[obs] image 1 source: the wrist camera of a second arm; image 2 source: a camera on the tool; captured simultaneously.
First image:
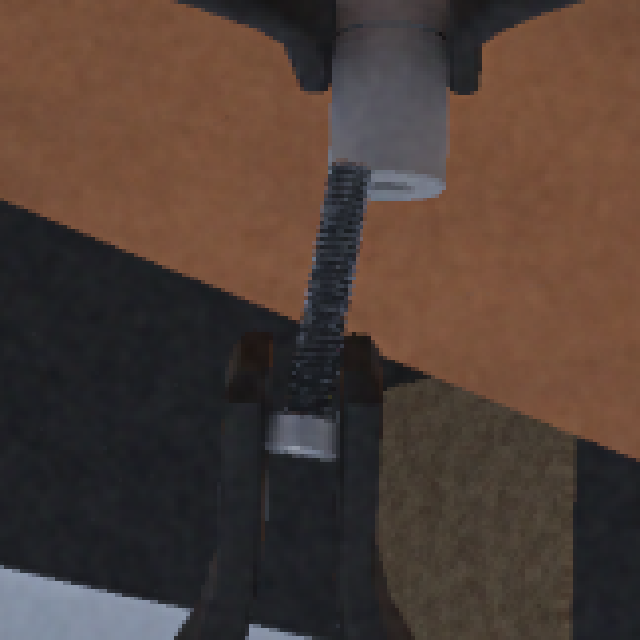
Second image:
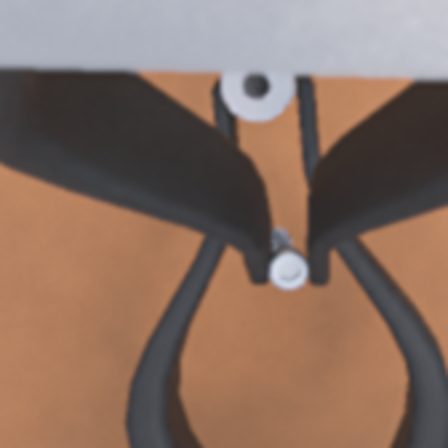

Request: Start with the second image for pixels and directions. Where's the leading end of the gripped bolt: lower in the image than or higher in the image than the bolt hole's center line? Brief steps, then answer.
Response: Leading end at [278, 238], bolt hole at [256, 86]
Gap along the axis ≈ 4.4 mm
Pushed straight in, it lands at [279, 233]
Its miss has a component of 147.1 px toward the bottom of the picture
Scale that way ≈ 5.56 px/mm
Offset = 147.1 / 5.56 = 26.5 mm
Answer: lower

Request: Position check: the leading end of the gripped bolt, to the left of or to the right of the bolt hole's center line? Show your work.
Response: Leading end at [278, 238], bolt hole at [256, 86]
Gap along the axis ≈ 4.4 mm
Pushed straight in, it lands at [279, 233]
Its miss has a component of 19.6 px right
Scale that way ≈ 5.6 px/mm
Offset = 19.6 / 5.6 = 3.5 mm
Answer: right
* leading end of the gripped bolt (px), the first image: [352, 166]
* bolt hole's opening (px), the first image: [387, 188]
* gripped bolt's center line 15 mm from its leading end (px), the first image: [320, 340]
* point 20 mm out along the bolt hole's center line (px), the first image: [381, 382]
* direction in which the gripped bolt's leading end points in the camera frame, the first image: [0.14, -0.94, 0.33]
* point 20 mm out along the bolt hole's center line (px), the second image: [244, 92]
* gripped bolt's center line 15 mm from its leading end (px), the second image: [284, 257]
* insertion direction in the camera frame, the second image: [-0.04, -0.21, 0.98]
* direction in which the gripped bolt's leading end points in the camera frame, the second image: [-0.18, -0.21, 0.96]
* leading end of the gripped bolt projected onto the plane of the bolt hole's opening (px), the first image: [353, 117]
